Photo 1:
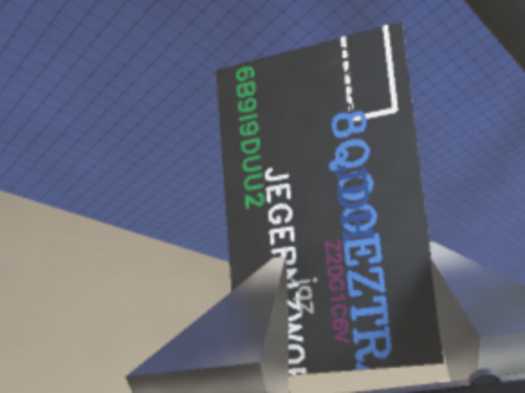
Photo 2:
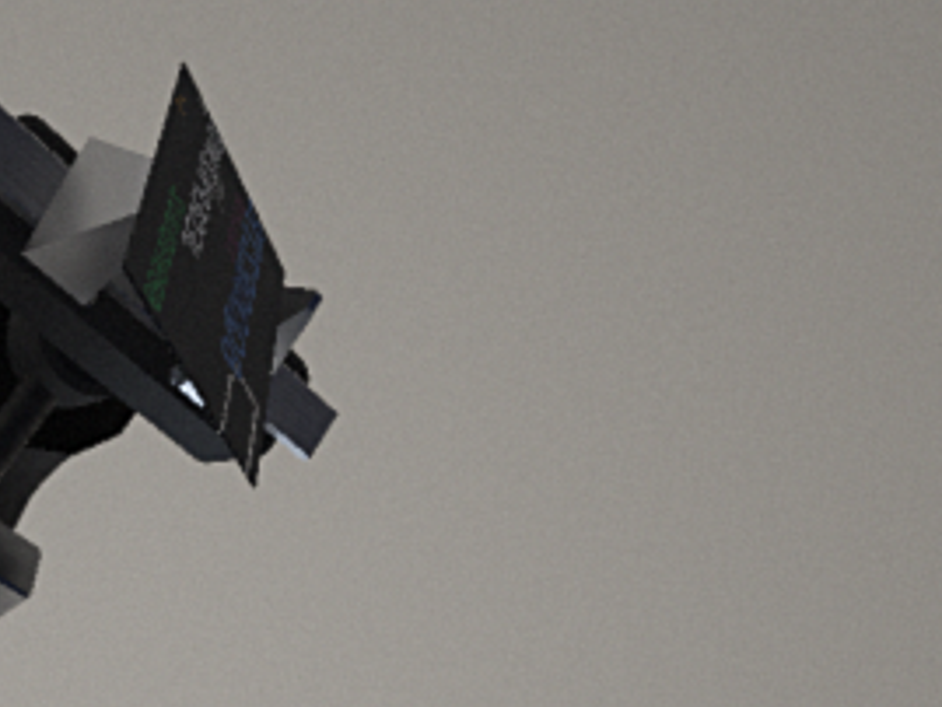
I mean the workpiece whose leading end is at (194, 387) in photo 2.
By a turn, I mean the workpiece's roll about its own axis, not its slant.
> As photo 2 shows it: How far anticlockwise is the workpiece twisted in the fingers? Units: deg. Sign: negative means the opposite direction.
-18
